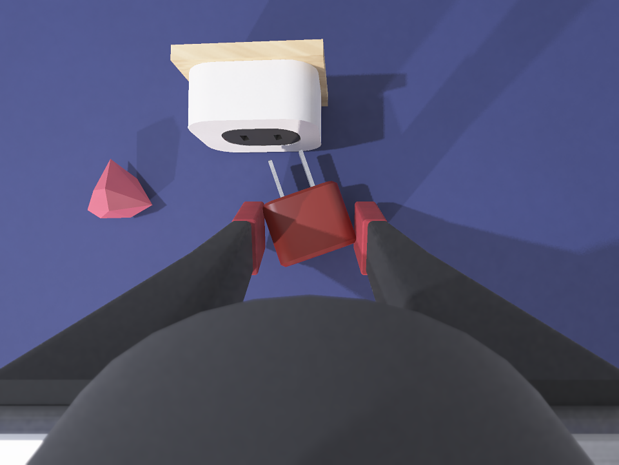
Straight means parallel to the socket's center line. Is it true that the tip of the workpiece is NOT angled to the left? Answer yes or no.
no

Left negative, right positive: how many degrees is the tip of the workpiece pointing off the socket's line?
-19°

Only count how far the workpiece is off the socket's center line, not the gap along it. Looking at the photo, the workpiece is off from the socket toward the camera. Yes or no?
No

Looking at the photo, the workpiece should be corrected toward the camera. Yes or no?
Yes

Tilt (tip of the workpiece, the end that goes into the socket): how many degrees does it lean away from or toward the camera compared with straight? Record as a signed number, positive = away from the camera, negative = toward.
2°

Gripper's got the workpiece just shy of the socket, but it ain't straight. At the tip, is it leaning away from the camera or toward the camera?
Away

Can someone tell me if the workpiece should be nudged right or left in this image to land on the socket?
It should be nudged left.

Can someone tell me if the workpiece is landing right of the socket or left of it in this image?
It's landing right of it.
